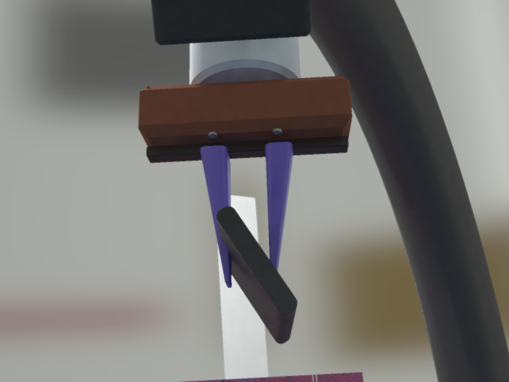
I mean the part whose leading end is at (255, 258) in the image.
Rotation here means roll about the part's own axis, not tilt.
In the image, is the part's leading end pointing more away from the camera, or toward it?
Toward
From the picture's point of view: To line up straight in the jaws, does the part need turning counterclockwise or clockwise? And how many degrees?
31° clockwise
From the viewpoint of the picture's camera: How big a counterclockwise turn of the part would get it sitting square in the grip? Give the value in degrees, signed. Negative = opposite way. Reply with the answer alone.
-31
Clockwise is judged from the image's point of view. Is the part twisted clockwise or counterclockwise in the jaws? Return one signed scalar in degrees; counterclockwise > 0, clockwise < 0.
31
